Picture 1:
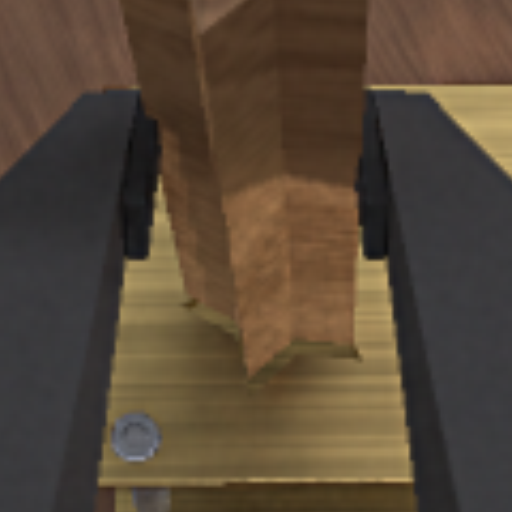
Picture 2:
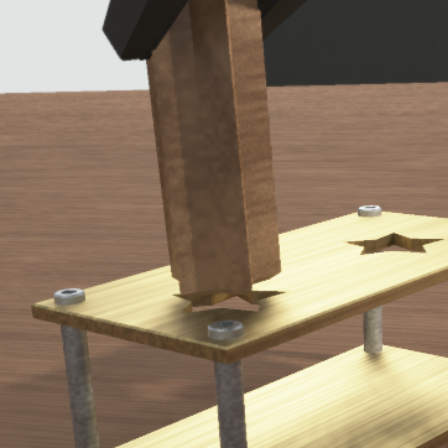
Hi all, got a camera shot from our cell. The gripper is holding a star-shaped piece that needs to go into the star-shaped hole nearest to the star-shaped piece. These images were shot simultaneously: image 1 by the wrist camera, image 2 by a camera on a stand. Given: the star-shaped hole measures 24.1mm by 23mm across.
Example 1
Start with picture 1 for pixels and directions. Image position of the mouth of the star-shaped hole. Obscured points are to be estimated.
(280, 304)
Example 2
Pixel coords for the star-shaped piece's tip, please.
(278, 296)
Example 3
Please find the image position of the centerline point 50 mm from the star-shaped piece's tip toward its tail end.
(264, 127)
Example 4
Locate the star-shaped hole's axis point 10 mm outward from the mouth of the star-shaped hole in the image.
(281, 278)
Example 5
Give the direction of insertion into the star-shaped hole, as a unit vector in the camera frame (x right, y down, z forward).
[0.00, 0.43, 0.90]
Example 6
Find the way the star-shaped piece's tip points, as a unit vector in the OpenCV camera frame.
[0.04, 0.43, 0.90]
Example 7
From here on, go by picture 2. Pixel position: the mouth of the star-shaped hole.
(227, 298)
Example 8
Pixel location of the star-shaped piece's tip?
(224, 285)
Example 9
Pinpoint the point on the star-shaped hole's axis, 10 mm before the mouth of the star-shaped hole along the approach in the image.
(223, 247)
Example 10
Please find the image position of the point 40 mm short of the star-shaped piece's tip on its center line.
(202, 73)
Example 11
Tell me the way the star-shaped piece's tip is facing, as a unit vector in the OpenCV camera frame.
[0.08, 0.93, 0.37]
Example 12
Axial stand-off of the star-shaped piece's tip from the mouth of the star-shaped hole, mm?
3 mm
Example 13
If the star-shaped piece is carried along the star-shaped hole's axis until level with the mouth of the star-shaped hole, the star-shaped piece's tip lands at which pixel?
(225, 298)
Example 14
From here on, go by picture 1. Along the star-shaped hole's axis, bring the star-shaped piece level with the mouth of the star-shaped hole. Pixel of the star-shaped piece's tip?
(277, 303)
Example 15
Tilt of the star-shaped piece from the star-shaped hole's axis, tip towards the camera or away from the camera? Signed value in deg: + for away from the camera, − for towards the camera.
0
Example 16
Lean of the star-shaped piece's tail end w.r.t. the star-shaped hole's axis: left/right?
left
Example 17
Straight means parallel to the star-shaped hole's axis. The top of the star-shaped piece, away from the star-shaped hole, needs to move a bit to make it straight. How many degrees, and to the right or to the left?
2° to the right
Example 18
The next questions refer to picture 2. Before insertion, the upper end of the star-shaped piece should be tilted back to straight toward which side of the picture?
Right
